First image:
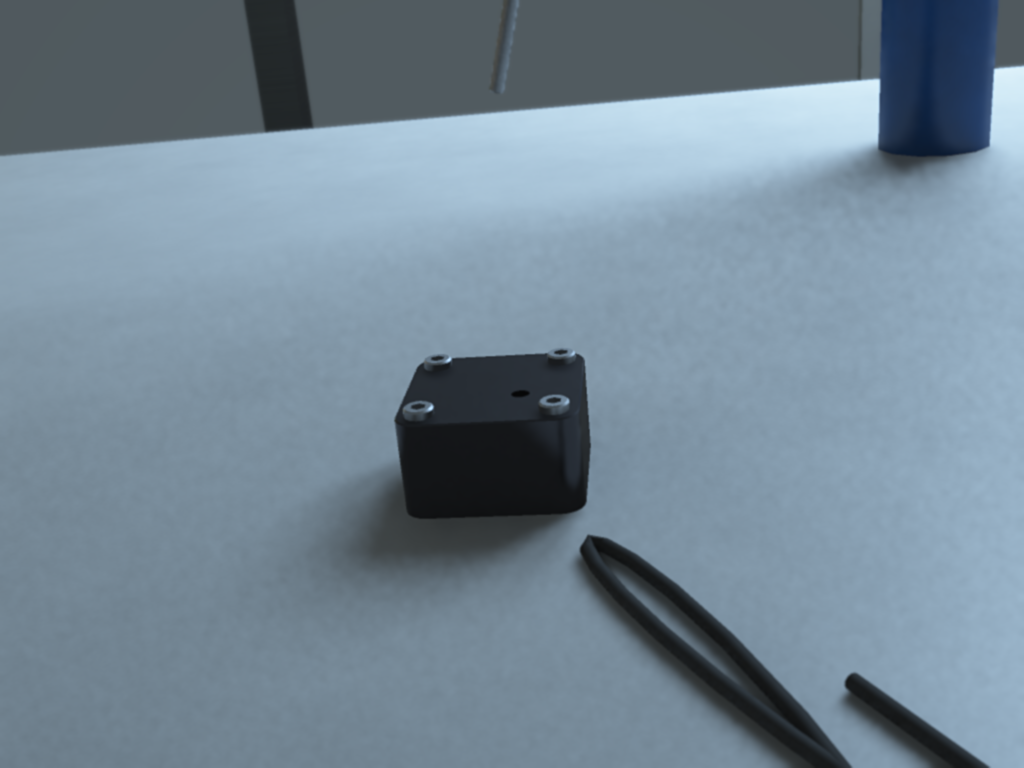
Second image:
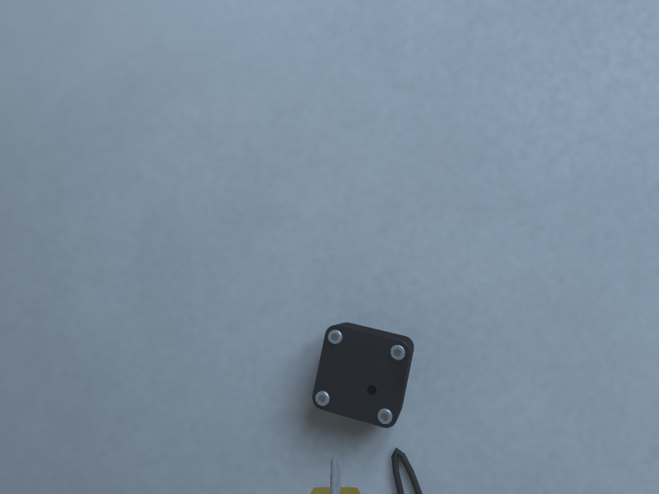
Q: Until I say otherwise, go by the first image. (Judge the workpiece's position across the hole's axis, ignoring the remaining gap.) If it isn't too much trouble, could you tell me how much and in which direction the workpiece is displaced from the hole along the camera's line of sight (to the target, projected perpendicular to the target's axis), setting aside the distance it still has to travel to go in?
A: 9 mm toward the camera

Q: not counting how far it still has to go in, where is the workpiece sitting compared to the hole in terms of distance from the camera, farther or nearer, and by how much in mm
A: nearer, 9 mm

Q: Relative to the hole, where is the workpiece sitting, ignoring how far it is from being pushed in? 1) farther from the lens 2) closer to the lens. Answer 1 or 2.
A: 2

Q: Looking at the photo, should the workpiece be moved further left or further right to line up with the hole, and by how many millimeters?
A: Further left, 1 mm

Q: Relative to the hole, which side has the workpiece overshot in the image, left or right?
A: Right

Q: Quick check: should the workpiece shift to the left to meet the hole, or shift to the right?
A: It should shift to the left.

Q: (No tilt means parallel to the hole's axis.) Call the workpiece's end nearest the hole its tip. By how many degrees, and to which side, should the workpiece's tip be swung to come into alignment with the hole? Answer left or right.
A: 14.5 degrees, right

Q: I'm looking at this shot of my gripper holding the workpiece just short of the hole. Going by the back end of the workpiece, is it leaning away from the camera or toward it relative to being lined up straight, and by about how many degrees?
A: Toward the camera, 4.7°
